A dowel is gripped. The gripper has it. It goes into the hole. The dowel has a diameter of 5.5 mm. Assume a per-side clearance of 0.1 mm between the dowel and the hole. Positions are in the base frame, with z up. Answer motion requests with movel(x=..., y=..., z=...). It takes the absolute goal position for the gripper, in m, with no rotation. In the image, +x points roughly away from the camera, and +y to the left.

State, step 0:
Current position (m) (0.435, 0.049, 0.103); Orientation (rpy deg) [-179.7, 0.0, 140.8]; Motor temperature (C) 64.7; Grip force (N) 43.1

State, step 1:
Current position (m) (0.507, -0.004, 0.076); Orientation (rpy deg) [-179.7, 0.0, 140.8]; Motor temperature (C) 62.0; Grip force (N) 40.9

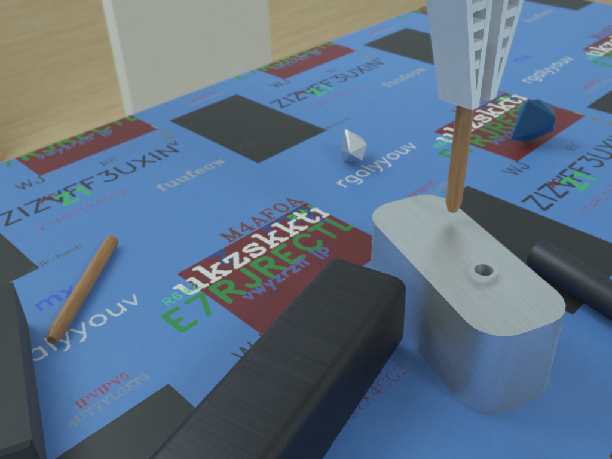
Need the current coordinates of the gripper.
(0.507, -0.004, 0.076)
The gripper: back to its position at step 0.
movel(x=0.435, y=0.049, z=0.103)
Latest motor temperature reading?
62.0 C
